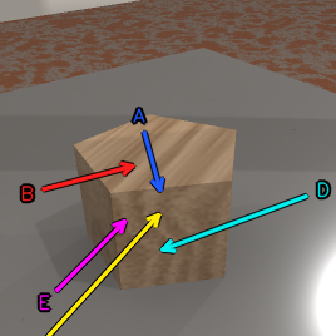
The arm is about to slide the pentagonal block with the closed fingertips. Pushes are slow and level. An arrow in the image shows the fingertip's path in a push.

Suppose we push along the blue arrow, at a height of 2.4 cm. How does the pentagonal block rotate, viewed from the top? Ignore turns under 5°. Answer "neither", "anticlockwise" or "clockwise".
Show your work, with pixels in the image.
The push goes from (144, 132) to (160, 189).
In the image, it goes mostly down.
The center of mass is at (161, 197).
The push's line passes through the center of mass.
Pushing down, through the center of mass, slides it with almost no turn.
Answer: neither
